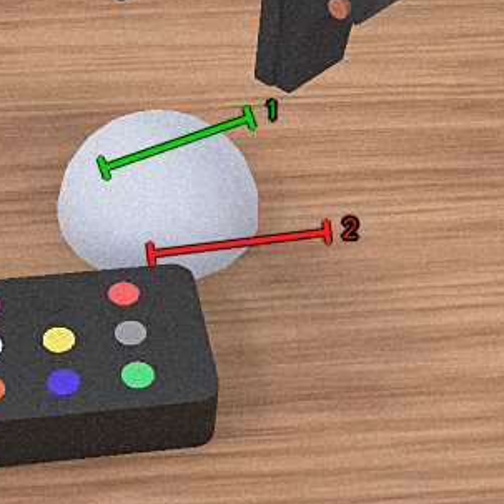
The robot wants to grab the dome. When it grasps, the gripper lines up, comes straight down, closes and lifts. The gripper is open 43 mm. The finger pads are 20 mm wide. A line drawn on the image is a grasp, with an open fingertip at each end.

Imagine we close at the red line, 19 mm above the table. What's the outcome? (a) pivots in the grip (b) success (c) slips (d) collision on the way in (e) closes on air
e
